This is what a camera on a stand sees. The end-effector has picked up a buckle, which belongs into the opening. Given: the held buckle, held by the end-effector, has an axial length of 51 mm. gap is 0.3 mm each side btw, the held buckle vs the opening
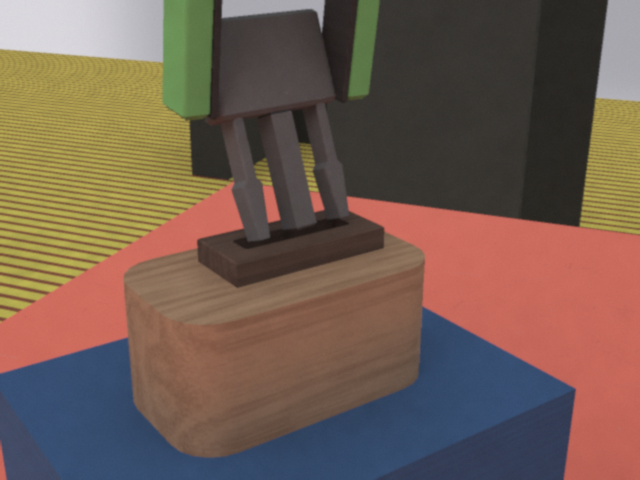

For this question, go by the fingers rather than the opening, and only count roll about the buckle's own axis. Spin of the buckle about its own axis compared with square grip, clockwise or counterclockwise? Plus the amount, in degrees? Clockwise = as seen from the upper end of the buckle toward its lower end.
counterclockwise, 1.7°
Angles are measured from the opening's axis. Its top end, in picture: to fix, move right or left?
right
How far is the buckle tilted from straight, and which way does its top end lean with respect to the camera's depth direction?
16.4 degrees, top end away from the camera
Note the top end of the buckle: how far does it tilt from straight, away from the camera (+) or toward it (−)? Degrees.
16.4°
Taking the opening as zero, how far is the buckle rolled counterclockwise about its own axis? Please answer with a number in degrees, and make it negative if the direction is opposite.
+2.5
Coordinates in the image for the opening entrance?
(292, 232)
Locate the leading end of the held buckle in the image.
(299, 228)
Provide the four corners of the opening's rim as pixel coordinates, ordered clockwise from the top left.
(231, 240), (334, 216), (351, 223), (245, 249)
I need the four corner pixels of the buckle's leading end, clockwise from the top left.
(247, 241), (335, 216), (350, 215), (260, 240)
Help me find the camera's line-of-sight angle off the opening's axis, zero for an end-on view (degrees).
69.1°
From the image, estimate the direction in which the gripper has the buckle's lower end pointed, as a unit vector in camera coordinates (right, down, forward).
[0.22, 0.97, 0.10]
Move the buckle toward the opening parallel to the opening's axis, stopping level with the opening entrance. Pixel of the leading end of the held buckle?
(299, 233)
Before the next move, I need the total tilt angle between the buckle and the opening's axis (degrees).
20.6°
